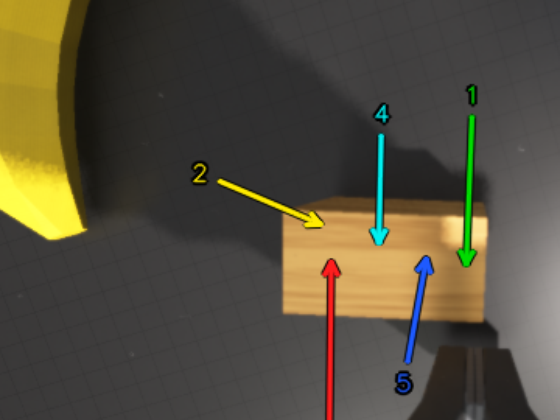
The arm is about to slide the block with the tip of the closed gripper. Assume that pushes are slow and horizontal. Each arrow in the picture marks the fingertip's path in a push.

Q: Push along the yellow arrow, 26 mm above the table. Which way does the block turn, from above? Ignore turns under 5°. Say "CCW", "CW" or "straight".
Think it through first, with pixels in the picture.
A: The push goes from (219, 181) to (320, 224).
In the picture, it goes mostly right.
The center of mass is at (397, 250). Projected to the push's height, it's at (391, 256).
The push's line passes through the center of mass.
Pushing right, through the center of mass, slides it with almost no turn.
Answer: straight
